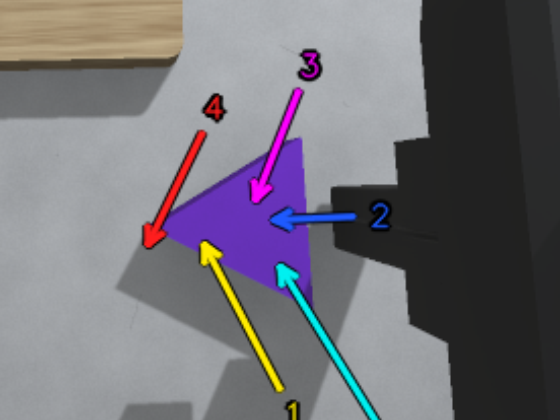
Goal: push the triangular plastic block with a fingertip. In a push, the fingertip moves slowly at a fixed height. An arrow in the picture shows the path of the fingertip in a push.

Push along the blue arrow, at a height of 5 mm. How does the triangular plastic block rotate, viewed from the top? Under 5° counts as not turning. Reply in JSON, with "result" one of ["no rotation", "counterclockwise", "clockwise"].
{"result": "no rotation"}
